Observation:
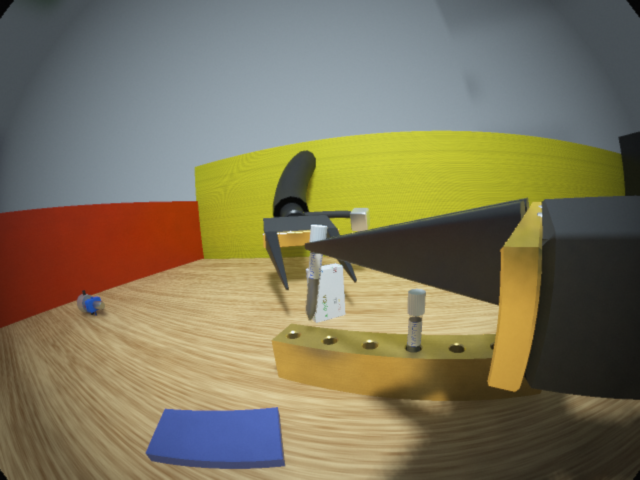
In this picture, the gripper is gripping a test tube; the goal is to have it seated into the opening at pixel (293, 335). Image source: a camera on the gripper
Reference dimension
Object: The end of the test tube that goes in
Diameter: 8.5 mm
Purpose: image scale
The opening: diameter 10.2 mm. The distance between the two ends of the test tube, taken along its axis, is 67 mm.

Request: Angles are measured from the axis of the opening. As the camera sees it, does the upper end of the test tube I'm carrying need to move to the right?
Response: No
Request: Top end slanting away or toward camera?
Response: toward
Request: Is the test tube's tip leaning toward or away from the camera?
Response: It's leaning away from the camera.
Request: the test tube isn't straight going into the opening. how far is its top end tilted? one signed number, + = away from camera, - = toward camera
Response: -3°
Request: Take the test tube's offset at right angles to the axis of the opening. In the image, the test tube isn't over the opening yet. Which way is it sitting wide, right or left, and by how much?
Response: Right, 13 mm
